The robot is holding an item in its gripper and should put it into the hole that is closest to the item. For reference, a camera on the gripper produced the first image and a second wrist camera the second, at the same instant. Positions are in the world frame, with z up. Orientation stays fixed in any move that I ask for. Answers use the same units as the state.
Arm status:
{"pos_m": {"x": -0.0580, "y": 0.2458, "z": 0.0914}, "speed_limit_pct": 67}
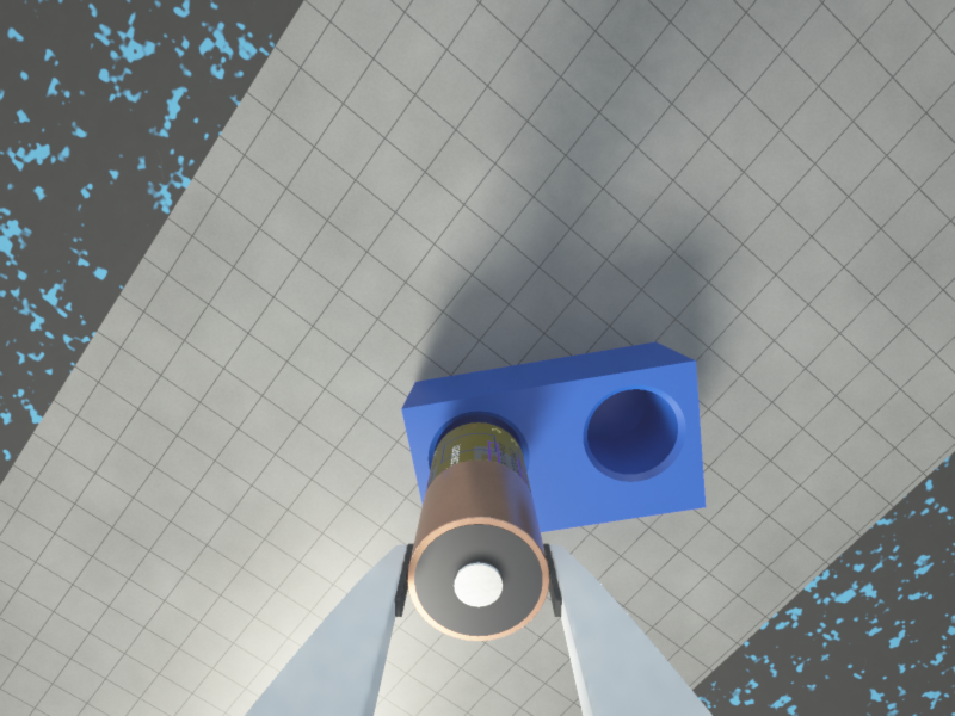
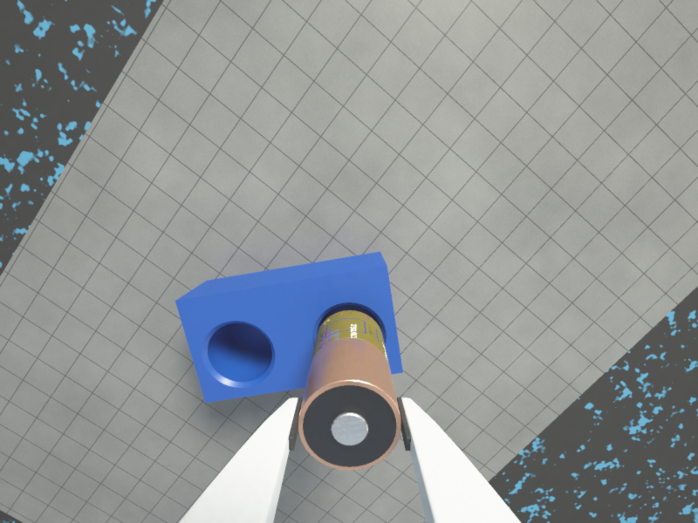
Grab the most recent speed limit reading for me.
67%

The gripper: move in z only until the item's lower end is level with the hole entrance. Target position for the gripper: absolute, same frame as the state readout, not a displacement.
{"x": -0.0580, "y": 0.2458, "z": 0.0865}
